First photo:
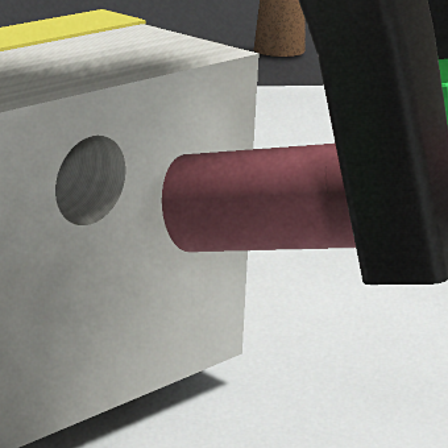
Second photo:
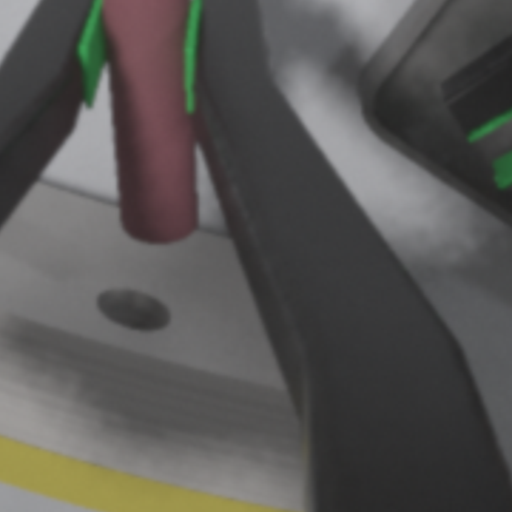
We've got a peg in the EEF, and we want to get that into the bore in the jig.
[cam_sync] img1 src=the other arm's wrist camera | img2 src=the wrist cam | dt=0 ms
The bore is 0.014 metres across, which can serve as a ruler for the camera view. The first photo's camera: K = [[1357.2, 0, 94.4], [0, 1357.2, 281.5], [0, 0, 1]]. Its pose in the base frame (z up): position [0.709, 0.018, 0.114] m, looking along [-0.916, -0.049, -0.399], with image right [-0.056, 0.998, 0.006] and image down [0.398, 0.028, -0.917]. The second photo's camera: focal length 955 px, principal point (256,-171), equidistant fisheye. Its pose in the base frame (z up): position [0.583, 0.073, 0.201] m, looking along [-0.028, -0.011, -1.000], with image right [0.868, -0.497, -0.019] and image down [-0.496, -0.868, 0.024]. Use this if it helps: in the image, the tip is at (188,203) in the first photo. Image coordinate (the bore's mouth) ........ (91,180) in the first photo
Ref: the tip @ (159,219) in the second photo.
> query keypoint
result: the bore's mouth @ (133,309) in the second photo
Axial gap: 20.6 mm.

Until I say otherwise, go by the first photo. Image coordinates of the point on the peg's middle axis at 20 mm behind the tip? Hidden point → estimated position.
(318,196)
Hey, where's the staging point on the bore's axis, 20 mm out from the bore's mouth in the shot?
(184,216)
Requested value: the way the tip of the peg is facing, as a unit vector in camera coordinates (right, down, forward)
[-0.81, 0.01, 0.58]
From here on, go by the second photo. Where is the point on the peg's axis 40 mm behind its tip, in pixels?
(147,15)
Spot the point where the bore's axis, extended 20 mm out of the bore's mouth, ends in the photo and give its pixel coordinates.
(160,217)
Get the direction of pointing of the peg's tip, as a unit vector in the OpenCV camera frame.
[0.00, 0.96, 0.27]
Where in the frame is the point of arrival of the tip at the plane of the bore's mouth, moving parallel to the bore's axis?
(131,315)
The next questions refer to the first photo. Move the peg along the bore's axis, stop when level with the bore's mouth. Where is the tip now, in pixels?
(91,166)
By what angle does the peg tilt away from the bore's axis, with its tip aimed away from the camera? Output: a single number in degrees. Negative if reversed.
-7
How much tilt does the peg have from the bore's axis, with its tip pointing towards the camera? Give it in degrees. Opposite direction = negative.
7
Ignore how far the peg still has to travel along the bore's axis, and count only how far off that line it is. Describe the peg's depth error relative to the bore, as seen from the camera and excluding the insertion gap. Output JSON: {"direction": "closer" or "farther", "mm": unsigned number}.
{"direction": "closer", "mm": 1.0}
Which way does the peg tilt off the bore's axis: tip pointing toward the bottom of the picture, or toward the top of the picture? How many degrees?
down, 20 degrees
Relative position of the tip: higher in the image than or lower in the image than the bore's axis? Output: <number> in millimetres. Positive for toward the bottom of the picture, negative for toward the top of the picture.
-2.0
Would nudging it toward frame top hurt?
Yes
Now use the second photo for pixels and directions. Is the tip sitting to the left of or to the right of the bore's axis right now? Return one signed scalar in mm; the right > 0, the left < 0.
-0.1
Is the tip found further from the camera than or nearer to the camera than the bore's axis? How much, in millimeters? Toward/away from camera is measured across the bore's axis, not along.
nearer, 2.2 mm
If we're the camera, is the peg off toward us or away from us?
toward us
